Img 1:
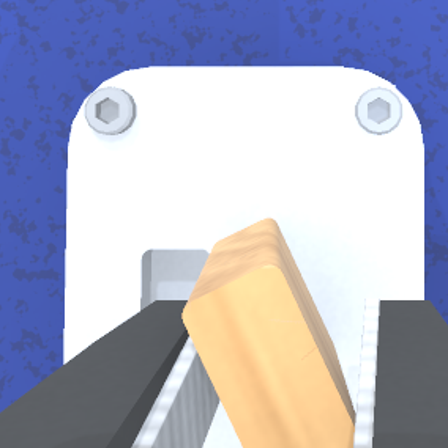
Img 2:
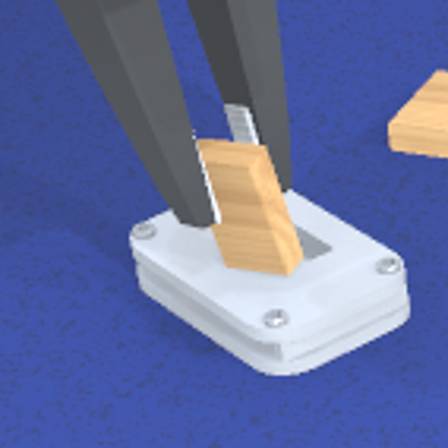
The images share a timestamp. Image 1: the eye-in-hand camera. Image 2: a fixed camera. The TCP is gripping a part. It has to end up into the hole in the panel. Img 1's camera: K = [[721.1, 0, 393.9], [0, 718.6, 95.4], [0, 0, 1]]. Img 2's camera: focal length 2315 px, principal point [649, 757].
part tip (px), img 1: [274, 299]
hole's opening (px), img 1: [175, 327]
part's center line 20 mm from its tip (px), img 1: [276, 349]
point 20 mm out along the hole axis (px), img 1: [111, 386]
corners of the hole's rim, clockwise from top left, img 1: [141, 248], [211, 248], [209, 406], [139, 406]
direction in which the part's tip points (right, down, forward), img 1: [-0.17, 0.05, 0.98]
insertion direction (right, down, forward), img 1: [0.00, 0.04, 1.00]
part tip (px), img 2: [264, 260]
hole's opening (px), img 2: [298, 241]
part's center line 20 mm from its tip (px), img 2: [239, 192]
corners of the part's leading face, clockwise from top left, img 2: [239, 245], [305, 254], [289, 275], [223, 266]
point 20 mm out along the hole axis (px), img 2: [286, 167]
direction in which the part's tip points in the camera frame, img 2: [0.17, 0.64, 0.75]
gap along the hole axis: 1 mm
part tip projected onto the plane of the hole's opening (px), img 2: [265, 265]
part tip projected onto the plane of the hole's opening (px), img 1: [276, 297]
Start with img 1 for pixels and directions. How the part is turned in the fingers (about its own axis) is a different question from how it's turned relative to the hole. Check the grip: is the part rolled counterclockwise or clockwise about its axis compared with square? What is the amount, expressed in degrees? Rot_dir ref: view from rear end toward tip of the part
25° counterclockwise
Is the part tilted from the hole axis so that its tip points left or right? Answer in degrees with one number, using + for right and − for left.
-10
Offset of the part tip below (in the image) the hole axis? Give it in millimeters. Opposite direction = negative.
-4
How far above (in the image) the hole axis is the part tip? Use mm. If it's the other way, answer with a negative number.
4
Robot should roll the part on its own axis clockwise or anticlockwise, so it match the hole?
clockwise
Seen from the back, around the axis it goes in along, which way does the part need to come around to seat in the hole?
Clockwise
